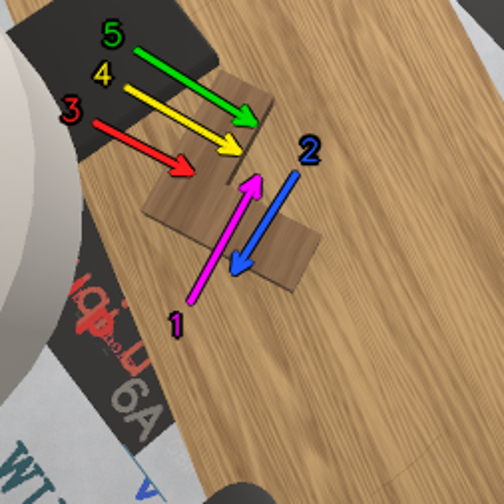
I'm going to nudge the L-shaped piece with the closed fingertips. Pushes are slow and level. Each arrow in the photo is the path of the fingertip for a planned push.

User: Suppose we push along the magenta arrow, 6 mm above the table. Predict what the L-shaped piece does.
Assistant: It slides, and turns counterclockwise by about 20° (seen from above).
